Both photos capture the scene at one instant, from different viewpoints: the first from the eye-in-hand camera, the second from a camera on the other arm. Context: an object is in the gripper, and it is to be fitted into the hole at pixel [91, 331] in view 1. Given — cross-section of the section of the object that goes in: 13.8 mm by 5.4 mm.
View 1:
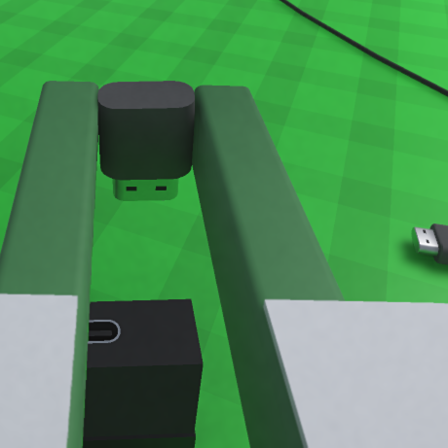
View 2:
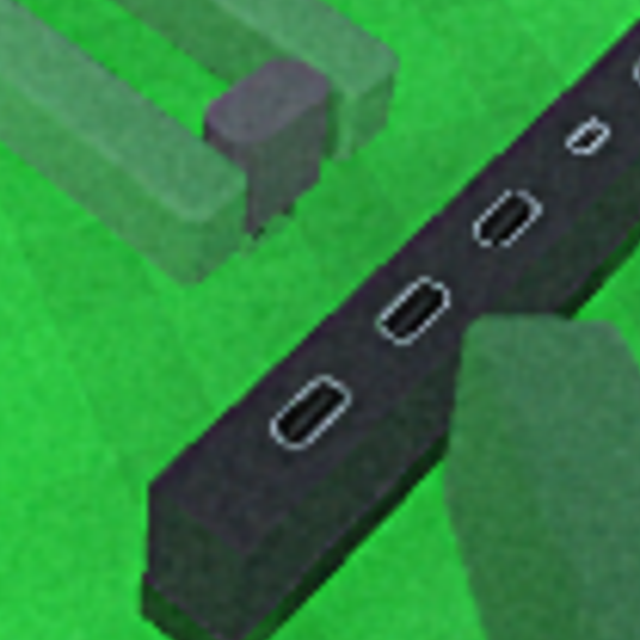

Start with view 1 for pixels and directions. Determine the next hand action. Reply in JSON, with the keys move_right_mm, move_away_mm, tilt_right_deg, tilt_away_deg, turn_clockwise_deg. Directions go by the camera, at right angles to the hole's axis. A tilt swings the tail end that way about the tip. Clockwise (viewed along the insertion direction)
{"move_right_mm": -12.8, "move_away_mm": 6.0, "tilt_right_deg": 2, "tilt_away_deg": 2, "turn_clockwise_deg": -2}
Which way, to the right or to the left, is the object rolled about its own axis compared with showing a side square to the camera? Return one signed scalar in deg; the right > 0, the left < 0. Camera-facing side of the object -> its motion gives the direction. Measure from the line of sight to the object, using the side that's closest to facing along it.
+3
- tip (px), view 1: (145, 192)
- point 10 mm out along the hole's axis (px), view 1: (90, 306)
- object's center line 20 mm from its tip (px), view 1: (145, 115)
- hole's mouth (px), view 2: (310, 412)
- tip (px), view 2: (256, 229)
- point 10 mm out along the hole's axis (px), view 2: (316, 378)
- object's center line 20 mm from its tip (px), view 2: (265, 126)
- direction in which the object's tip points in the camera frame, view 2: [0.00, 0.62, 0.78]
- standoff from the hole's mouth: 53.3 mm
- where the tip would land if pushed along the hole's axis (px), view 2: (232, 436)
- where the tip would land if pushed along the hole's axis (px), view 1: (139, 351)
